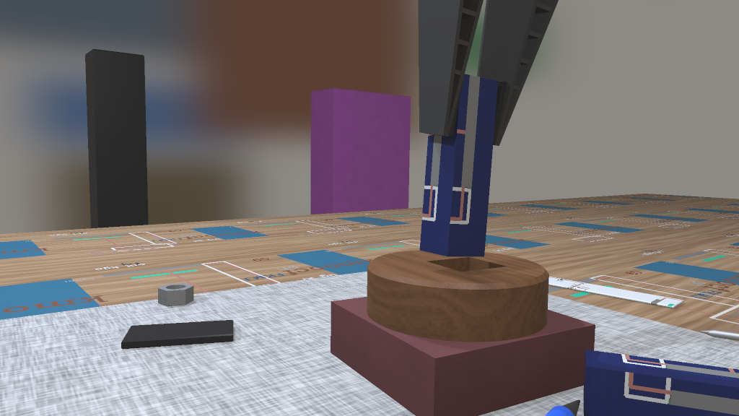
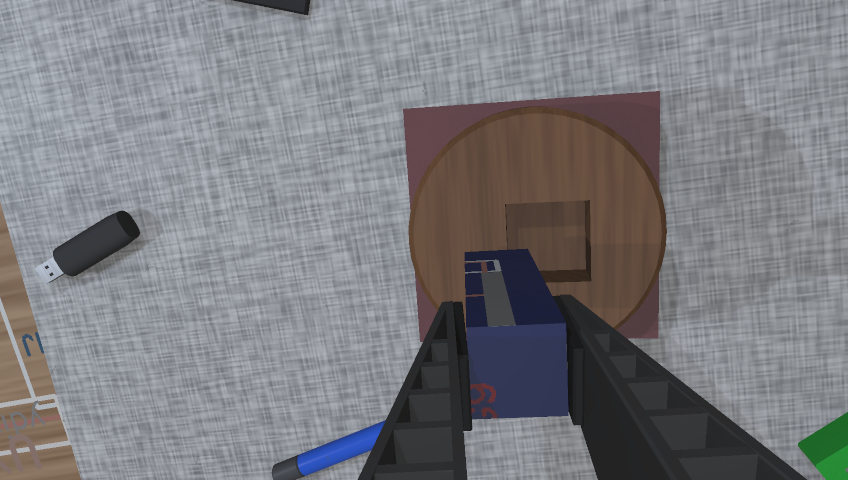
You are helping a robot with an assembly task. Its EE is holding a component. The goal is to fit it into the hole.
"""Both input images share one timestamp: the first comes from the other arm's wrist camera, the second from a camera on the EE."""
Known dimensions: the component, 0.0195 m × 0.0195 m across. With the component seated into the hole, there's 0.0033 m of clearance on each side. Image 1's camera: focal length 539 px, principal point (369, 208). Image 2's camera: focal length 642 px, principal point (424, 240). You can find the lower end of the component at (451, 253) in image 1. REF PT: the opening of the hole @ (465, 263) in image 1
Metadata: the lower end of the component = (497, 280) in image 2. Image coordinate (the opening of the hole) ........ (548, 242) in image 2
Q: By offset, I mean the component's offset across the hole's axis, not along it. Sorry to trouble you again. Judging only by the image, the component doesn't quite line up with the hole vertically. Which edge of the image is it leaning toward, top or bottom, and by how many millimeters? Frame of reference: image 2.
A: Bottom, 11 mm
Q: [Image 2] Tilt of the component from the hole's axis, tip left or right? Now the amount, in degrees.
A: Left, 4 deg
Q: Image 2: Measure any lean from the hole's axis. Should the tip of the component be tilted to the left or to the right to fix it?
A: The tip should be tilted to the right.
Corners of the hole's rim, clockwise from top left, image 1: (426, 261), (469, 256), (507, 266), (461, 271)
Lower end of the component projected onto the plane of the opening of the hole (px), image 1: (451, 271)
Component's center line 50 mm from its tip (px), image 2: (509, 333)
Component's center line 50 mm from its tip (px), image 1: (460, 136)
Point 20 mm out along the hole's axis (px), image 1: (467, 220)
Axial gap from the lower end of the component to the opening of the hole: 8 mm
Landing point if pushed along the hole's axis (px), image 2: (497, 274)
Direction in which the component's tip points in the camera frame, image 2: [0.06, -0.18, 0.98]
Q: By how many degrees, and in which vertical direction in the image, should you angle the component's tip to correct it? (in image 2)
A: 2° up
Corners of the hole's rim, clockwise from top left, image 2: (505, 204), (590, 200), (591, 281), (508, 283)
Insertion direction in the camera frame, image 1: [-0.01, 1.00, 0.09]
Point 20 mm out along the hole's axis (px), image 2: (552, 257)
